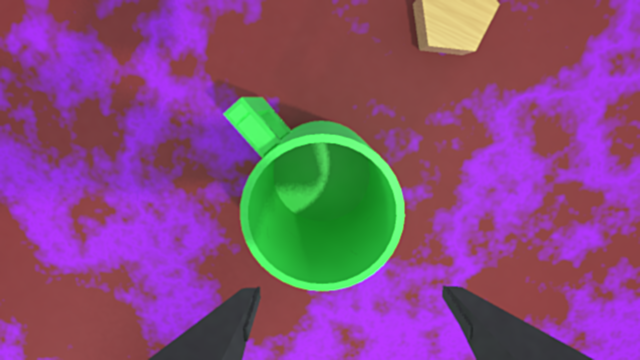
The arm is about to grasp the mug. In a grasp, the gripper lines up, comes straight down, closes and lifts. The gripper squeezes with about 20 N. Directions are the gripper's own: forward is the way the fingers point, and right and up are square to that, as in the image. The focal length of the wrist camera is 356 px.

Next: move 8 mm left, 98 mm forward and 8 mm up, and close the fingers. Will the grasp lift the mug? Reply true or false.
false
